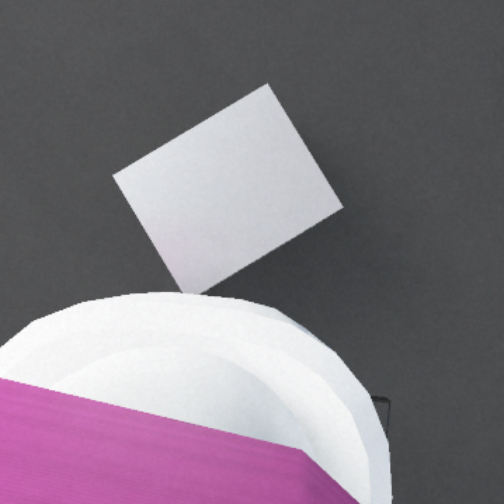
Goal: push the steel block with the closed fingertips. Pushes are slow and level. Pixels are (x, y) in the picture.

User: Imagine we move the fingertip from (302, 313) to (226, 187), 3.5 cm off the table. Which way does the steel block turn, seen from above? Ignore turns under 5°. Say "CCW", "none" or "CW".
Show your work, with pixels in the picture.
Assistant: In the picture, it goes mostly up.
The center of mass is at (228, 198).
The push's line passes through the center of mass.
Pushing up, through the center of mass, slides it with almost no turn.
Answer: none
